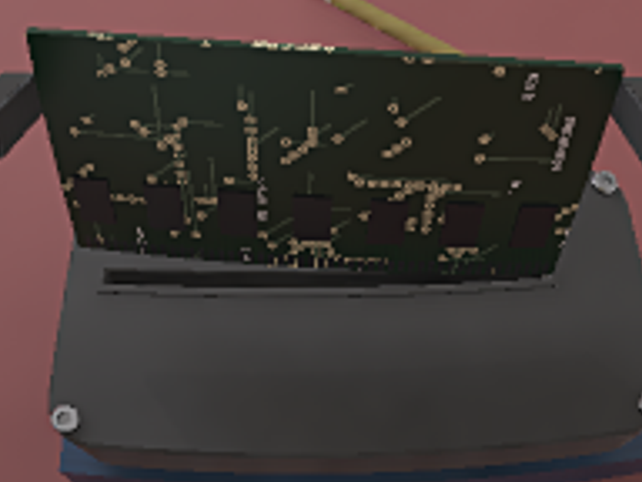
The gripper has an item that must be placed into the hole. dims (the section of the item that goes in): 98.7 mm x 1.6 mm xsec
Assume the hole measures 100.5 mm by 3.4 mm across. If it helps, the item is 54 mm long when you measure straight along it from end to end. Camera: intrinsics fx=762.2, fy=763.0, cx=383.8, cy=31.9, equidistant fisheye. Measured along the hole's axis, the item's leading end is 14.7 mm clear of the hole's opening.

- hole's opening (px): (324, 280)
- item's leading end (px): (314, 265)
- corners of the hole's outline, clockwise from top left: (110, 269), (542, 264), (544, 277), (108, 283)
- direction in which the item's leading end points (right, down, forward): [-0.09, 0.83, 0.56]
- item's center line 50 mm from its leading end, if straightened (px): (299, 121)
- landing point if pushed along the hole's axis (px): (317, 294)

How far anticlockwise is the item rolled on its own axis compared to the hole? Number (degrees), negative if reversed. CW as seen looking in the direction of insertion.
-2

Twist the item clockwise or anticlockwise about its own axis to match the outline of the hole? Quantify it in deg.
anticlockwise, 2 degrees

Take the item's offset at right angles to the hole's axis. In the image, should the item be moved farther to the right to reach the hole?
Yes

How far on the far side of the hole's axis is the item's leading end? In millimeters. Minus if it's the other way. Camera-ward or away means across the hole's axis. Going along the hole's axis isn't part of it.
-3

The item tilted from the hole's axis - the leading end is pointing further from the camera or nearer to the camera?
nearer

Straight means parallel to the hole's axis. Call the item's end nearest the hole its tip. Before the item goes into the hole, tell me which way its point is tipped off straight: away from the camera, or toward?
Toward

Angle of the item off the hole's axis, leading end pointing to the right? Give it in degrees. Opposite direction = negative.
-5

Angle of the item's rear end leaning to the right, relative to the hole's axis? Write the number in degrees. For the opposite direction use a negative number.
5
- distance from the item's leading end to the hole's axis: 4 mm
